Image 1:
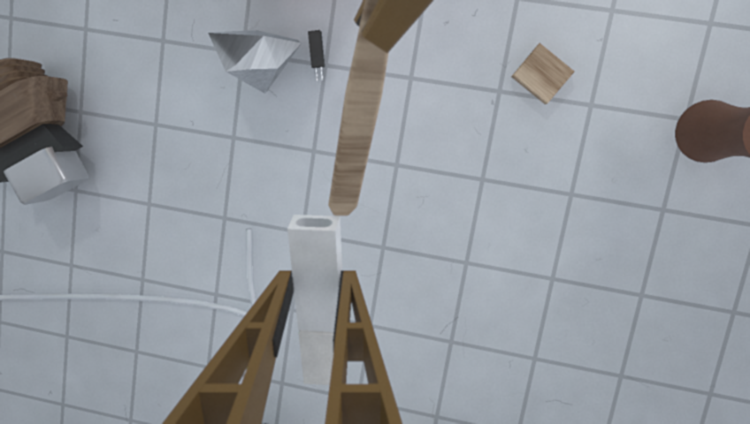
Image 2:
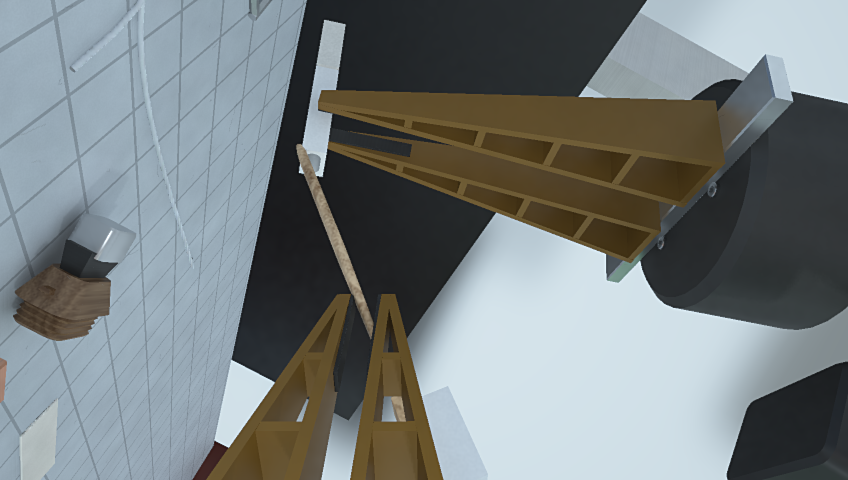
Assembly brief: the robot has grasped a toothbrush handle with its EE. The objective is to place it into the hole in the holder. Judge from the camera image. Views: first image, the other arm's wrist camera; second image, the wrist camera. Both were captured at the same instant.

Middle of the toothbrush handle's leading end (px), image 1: [341, 213]
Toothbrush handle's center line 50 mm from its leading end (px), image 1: [368, 70]
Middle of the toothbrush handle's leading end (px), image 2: [299, 149]
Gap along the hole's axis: 1 mm
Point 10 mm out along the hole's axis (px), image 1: [311, 190]
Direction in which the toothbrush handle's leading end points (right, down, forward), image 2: [-0.38, -0.74, 0.55]
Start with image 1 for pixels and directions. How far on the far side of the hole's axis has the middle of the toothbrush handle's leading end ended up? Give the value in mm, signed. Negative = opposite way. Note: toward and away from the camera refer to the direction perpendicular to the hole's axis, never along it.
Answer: 3
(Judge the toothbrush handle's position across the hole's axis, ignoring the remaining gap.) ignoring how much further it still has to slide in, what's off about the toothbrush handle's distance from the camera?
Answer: it's too far
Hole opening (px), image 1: [314, 222]
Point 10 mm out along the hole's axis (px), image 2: [308, 188]
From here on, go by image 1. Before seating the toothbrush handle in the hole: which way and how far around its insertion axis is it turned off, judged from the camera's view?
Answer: counterclockwise 15°
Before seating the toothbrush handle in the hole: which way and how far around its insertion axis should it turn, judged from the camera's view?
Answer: clockwise 15°
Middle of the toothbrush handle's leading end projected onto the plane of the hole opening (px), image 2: [300, 147]
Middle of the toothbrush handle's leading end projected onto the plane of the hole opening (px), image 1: [341, 215]
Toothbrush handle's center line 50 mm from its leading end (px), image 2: [349, 273]
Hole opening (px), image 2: [312, 163]
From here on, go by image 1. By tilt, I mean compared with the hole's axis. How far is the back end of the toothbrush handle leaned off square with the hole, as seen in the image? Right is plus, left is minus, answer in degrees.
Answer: 7°
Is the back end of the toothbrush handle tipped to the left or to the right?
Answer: right
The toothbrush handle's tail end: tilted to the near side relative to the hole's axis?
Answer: Yes
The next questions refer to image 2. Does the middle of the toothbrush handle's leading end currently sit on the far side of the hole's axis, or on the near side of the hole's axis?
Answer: Near side
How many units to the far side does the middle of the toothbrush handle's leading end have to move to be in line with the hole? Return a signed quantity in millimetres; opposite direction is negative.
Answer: 7
